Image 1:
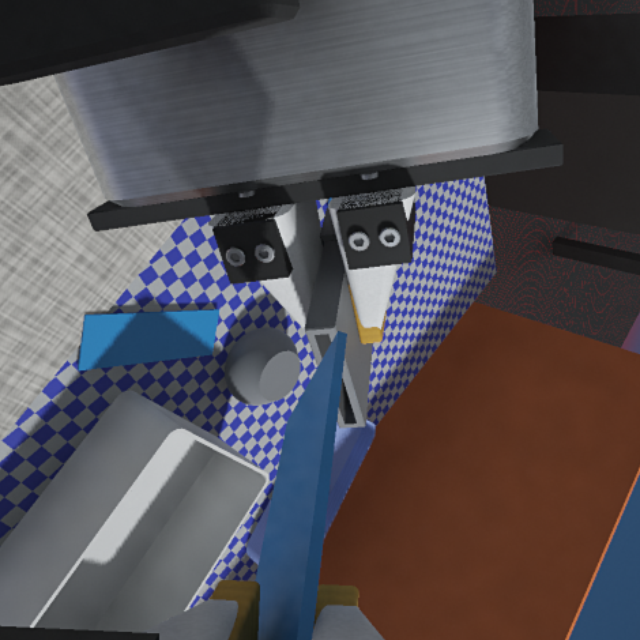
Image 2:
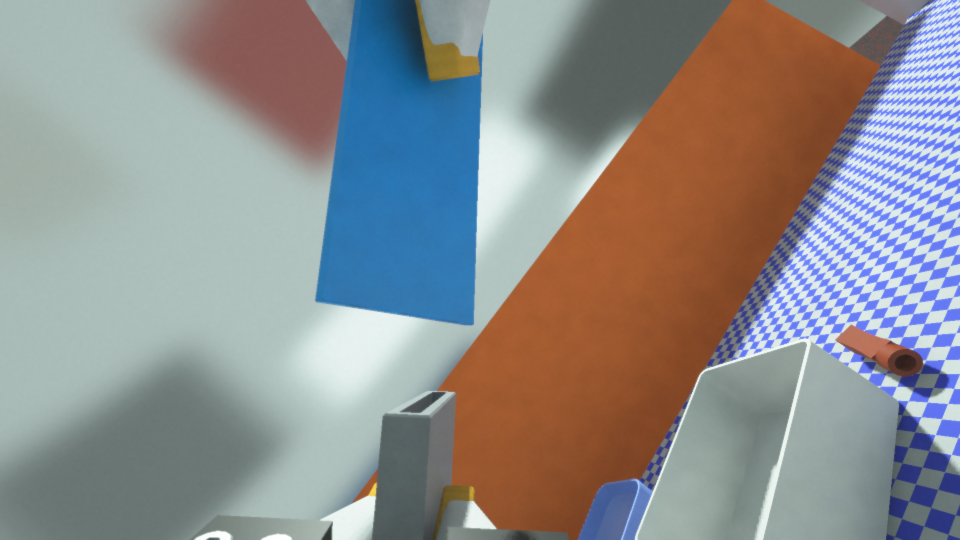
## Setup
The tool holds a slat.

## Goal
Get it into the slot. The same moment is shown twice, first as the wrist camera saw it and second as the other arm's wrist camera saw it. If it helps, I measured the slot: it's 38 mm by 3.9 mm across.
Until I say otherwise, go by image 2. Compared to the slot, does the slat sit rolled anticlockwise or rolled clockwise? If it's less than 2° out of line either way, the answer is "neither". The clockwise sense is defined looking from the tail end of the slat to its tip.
Clockwise
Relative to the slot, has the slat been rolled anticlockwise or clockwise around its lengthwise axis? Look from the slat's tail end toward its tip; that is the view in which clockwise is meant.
Clockwise
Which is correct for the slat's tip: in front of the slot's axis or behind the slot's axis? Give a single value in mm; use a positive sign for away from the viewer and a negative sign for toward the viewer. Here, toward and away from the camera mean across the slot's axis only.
-19.7
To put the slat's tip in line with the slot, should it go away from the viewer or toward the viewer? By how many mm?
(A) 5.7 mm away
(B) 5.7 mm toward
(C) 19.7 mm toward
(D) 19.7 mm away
D
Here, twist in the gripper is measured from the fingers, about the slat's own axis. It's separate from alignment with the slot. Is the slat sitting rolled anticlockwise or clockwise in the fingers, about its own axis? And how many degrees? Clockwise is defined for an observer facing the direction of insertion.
22.4° clockwise
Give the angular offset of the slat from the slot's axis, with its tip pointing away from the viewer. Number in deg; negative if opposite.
-1.7
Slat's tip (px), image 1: (314, 380)
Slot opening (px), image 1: (337, 382)
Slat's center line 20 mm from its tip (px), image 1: (302, 457)
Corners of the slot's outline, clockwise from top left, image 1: (314, 335), (328, 333), (357, 423), (344, 424)
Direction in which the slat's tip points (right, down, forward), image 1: [0.03, -0.65, 0.76]
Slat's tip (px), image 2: (409, 316)
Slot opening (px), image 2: (428, 400)
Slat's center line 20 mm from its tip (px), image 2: (416, 213)
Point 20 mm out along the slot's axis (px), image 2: (433, 310)
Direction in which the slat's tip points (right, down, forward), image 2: [-0.03, 0.97, -0.24]
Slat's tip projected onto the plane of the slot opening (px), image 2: (401, 413)
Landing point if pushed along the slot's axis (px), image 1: (324, 330)
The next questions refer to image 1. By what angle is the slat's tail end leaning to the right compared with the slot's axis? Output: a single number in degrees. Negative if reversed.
1.2
